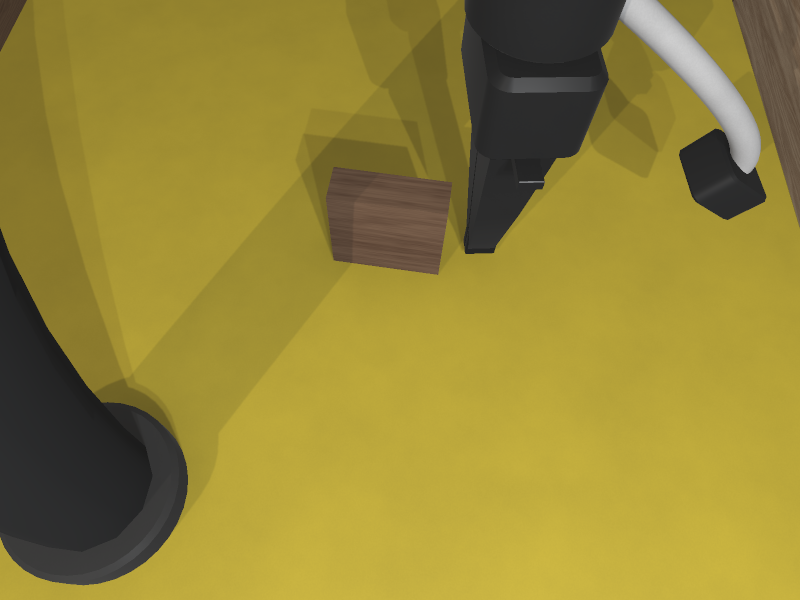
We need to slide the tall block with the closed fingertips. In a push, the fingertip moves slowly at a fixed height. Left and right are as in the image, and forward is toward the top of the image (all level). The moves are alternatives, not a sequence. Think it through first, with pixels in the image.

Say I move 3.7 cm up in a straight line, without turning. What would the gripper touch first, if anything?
Path of the gripper's tip: [478, 246] to [487, 213]
Height above the table: 0.5 cm to 4.2 cm
Nothing is in the way.
Answer: Nothing

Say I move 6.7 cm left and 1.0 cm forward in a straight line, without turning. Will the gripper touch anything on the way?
Path of the gripper's tip: [478, 246] to [377, 232]
Height above the table: 0.5 cm to 0.5 cm
After 1.2 cm, a finger hits the tall block at [451, 182].
Answer: Yes

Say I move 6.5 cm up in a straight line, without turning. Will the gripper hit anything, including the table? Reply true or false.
Path of the gripper's tip: [478, 246] to [494, 183]
Height above the table: 0.5 cm to 7.0 cm
Nothing is in the way.
Answer: false
